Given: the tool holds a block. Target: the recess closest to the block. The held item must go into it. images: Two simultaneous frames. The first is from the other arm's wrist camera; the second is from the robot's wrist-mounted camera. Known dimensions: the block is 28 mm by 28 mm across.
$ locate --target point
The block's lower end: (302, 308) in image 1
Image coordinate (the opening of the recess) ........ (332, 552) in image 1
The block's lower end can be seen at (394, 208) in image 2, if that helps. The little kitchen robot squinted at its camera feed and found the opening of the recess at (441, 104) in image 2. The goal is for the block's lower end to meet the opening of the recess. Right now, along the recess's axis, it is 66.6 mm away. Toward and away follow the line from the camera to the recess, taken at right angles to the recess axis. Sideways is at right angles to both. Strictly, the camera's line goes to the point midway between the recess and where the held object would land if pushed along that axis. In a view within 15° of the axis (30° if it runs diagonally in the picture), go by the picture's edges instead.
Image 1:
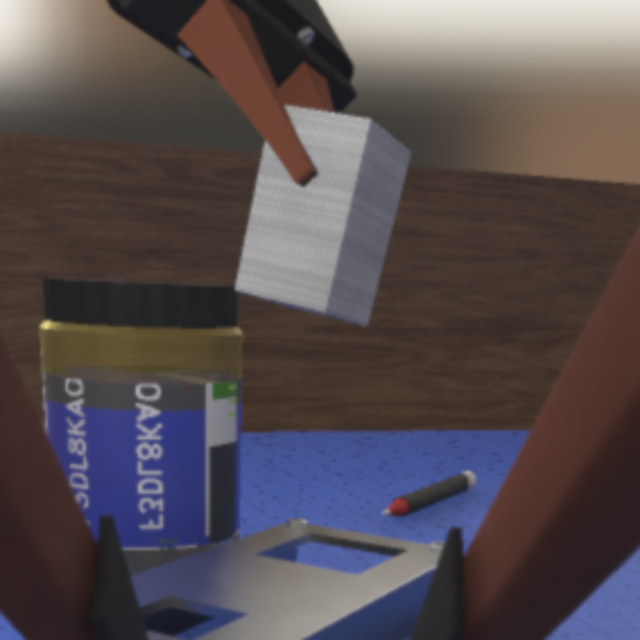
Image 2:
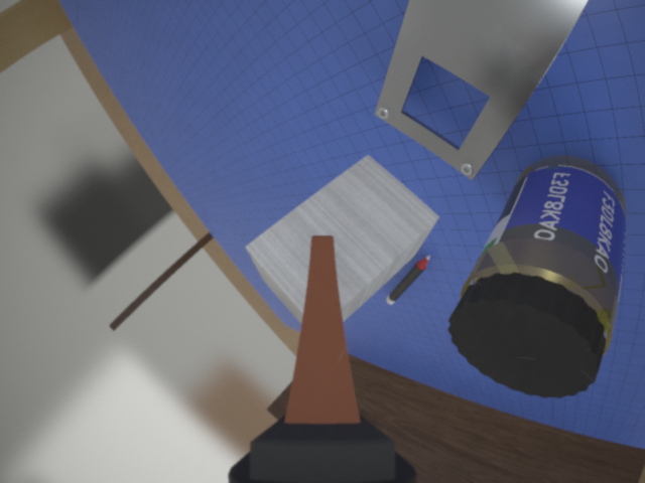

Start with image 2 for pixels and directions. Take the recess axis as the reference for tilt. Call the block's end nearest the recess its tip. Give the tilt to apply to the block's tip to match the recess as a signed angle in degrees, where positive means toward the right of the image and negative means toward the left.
-6°
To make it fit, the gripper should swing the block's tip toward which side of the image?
Left
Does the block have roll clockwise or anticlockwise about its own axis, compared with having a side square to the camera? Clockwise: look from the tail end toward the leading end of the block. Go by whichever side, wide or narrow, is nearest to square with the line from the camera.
Anticlockwise
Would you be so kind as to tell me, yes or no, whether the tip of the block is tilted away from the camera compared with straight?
No
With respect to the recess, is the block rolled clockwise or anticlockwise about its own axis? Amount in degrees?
Anticlockwise, 2°
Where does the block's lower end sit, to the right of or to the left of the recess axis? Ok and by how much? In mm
Right, 14 mm
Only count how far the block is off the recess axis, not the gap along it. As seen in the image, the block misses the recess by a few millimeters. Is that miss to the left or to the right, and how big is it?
To the right, 14 mm
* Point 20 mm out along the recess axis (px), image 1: (336, 484)
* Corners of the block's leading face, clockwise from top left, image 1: (234, 290), (325, 312), (367, 326), (283, 305)
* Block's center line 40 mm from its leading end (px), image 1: (339, 148)
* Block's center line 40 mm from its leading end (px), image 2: (298, 289)
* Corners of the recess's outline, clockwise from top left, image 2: (421, 55), (490, 97), (458, 150), (400, 112)
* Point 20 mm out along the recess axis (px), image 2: (423, 122)
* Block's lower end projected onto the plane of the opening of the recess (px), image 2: (467, 122)
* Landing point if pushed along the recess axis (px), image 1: (293, 544)
